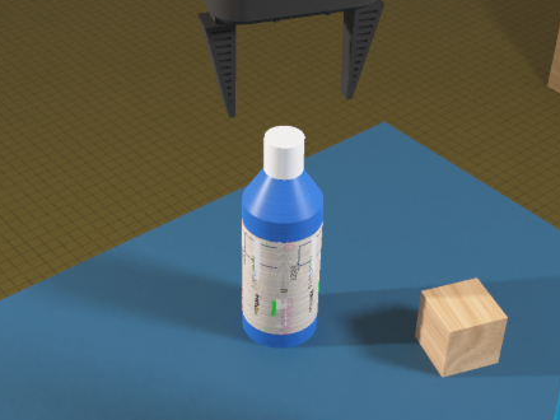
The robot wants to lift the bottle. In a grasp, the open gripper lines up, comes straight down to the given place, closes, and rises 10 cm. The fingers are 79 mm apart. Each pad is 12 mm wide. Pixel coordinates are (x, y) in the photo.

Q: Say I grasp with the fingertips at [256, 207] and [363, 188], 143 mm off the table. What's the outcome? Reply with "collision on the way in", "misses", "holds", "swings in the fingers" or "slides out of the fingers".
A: misses
